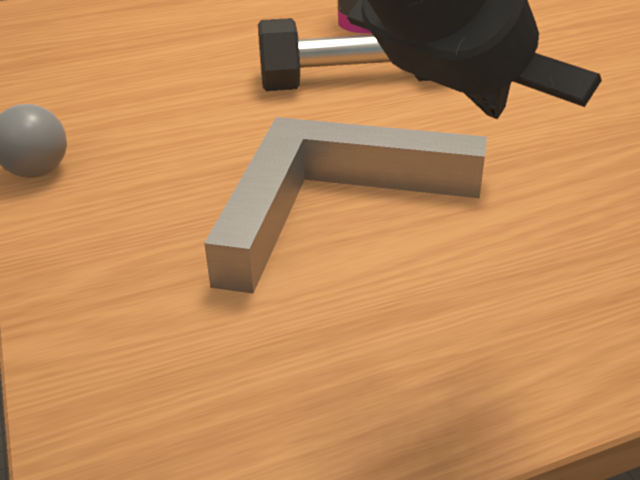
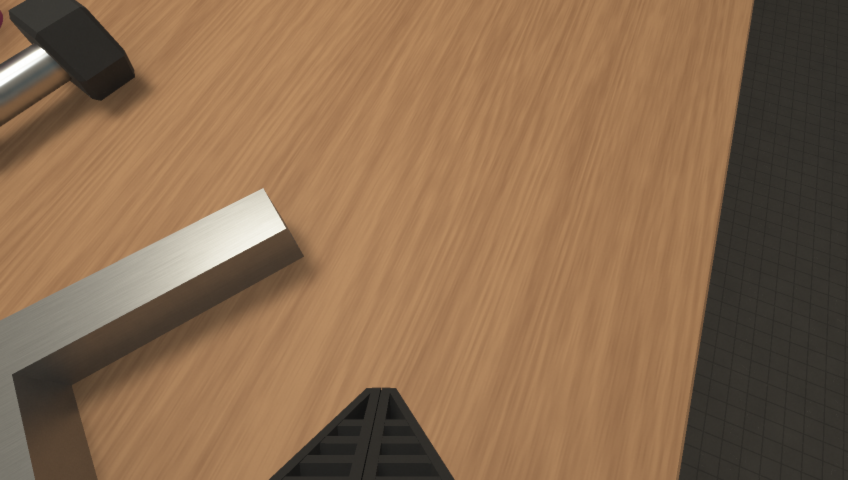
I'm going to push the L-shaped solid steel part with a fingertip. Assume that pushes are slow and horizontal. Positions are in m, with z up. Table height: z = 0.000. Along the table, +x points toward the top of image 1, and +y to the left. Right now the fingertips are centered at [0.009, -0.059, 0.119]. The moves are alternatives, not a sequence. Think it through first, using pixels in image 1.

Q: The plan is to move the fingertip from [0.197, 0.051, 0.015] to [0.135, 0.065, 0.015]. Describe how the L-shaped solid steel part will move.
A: Center of mass: [325, 178]
Path: [290, 120] to [267, 163]
Looking along the push, its line passes 0.044 m right of the center of mass.
Pushing on the right turns it counterclockwise.
Answer: It slides, and turns counterclockwise by about 25° (seen from above).

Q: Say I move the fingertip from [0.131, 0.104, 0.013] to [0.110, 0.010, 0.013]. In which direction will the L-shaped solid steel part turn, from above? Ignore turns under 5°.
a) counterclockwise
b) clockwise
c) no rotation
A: Center of mass: [325, 178]
Path: [211, 170] to [347, 185]
Looking along the push, its line passes 0.001 m left of the center of mass.
That leaves almost no lever to turn it.
Answer: c
